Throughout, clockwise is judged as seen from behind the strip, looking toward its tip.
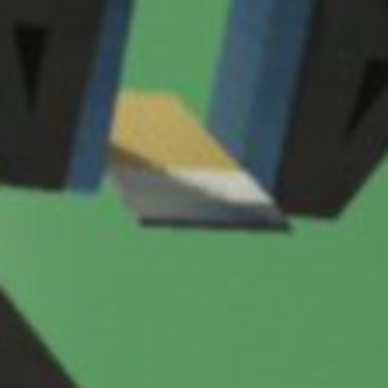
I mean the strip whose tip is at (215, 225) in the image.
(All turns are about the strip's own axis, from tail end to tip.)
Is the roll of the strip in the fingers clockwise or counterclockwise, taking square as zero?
clockwise
